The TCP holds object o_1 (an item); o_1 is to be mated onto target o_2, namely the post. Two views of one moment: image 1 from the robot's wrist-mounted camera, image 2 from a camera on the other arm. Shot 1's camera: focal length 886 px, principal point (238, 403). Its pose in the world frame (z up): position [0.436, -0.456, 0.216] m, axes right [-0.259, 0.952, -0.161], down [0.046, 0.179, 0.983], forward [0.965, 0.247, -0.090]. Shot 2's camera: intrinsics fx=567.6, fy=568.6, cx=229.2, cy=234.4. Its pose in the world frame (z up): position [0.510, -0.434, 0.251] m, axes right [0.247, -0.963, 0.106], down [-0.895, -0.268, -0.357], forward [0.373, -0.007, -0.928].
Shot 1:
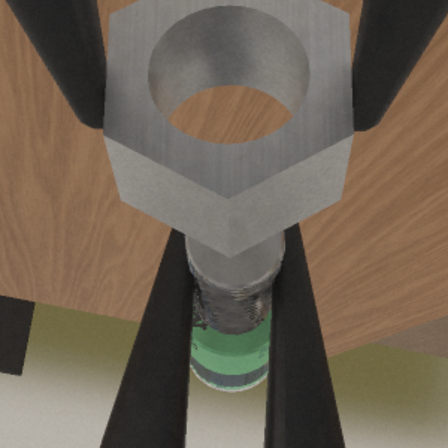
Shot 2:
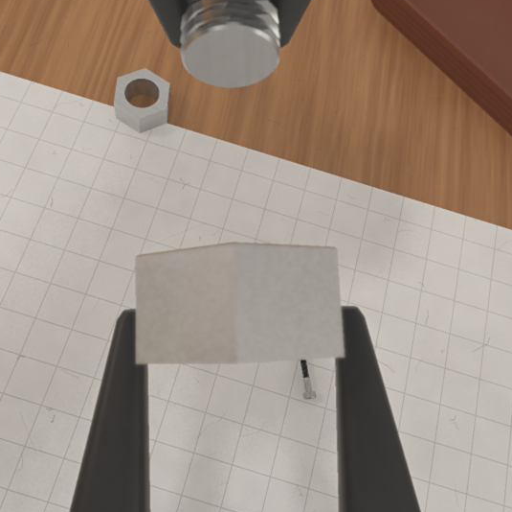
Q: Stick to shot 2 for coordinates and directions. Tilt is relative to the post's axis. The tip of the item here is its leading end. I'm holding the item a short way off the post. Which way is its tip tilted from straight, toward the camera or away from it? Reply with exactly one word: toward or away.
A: toward

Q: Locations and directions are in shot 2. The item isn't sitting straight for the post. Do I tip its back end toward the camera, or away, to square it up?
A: Toward

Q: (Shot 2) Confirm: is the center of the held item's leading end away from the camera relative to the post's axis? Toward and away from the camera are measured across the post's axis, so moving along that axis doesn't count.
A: Yes

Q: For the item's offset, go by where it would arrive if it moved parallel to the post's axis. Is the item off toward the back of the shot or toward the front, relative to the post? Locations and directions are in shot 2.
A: Toward the back

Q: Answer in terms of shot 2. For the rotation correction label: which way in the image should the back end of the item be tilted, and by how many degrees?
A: Left, 2°

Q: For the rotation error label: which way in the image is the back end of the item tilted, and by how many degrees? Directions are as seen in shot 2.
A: Right, 2°

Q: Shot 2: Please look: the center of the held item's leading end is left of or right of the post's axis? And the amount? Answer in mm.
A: Right, 0.8 mm
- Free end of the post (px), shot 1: (234, 239)
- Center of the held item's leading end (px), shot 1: (231, 146)
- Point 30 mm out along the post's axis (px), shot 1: (237, 165)
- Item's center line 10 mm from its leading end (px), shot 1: (229, 94)
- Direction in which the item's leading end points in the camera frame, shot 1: [0.01, 0.28, 0.96]
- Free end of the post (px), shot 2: (230, 60)
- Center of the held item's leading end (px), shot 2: (237, 258)
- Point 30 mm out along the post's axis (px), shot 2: (231, 243)
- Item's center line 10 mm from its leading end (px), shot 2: (240, 330)
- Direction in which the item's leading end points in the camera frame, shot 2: [-0.03, -0.99, 0.17]
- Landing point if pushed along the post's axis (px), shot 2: (235, 67)
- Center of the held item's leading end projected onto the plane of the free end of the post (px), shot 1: (230, 227)

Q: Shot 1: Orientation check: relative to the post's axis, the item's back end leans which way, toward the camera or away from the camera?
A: Away

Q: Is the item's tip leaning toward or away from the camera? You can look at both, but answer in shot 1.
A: It's leaning toward the camera.
